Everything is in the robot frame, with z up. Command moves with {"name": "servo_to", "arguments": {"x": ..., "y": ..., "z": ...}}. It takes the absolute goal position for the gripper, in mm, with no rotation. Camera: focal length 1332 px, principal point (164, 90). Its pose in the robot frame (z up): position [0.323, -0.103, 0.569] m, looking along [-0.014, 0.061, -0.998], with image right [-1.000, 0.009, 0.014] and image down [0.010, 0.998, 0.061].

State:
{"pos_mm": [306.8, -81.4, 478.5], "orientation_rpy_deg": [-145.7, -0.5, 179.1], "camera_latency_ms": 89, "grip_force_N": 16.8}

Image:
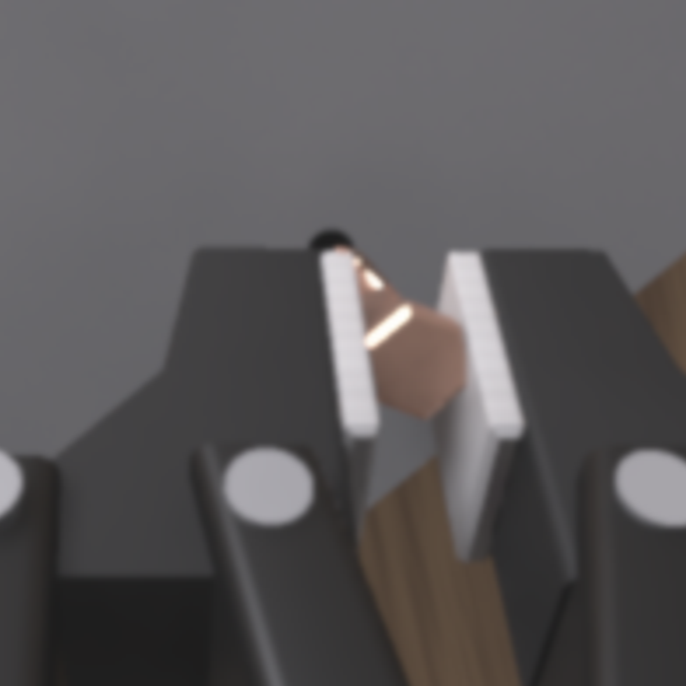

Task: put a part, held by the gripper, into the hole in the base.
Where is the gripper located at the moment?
[306.8, -81.4, 478.5]
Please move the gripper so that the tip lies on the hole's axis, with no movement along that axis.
{"name": "servo_to", "arguments": {"x": 306.9, "y": -81.3, "z": 478.5}}
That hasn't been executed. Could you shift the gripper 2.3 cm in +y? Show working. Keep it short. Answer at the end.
Now at [306.8, -81.4, 478.5]
Move by [0.0, 23.0, 0.0]
x: 306.8 + 0.0 = 306.8
y: -81.4 + 23.0 = -58.4
z: 478.5 + 0.0 = 478.5
Answer: {"name": "servo_to", "arguments": {"x": 306.8, "y": -58.4, "z": 478.5}}
